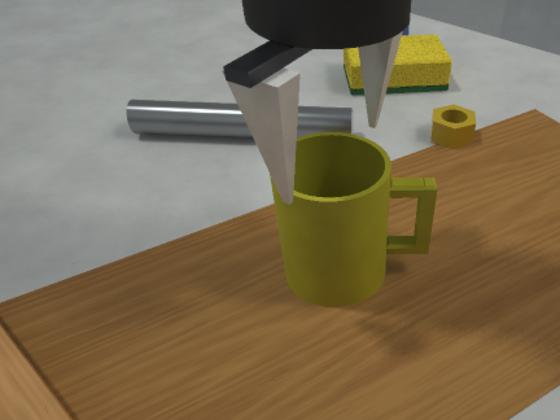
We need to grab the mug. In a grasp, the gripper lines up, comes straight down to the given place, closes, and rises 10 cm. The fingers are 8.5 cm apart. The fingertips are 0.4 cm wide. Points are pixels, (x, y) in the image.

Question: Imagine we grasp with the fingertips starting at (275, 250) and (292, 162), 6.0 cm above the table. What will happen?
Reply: It slips out as the fingers close.
